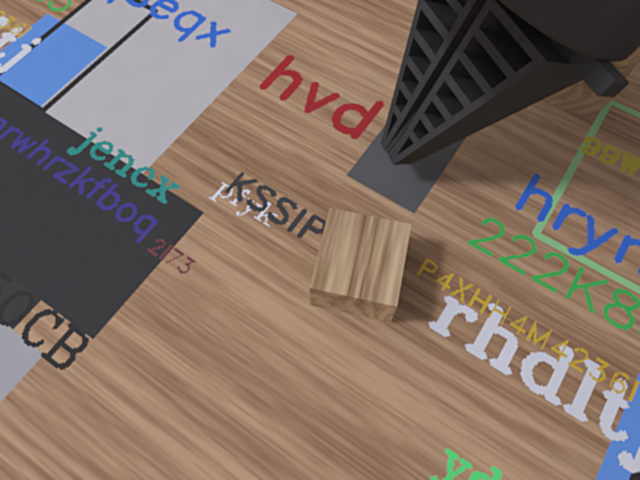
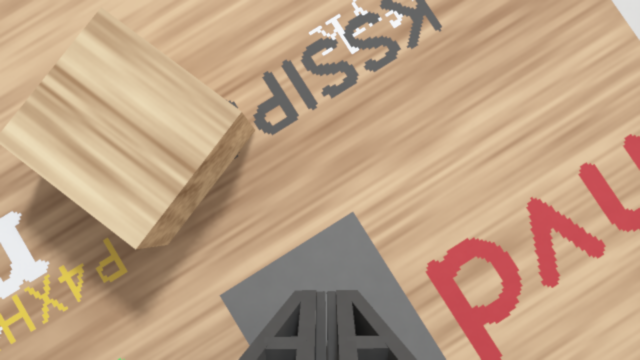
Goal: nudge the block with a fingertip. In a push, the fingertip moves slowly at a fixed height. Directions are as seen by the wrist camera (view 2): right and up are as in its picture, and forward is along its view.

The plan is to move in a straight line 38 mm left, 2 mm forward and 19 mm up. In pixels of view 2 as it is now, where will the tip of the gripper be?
(128, 209)

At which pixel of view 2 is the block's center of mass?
(136, 134)

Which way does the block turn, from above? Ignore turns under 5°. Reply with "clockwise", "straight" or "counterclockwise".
clockwise

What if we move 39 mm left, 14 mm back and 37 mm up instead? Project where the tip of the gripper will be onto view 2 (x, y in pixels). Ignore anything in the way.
(87, 104)
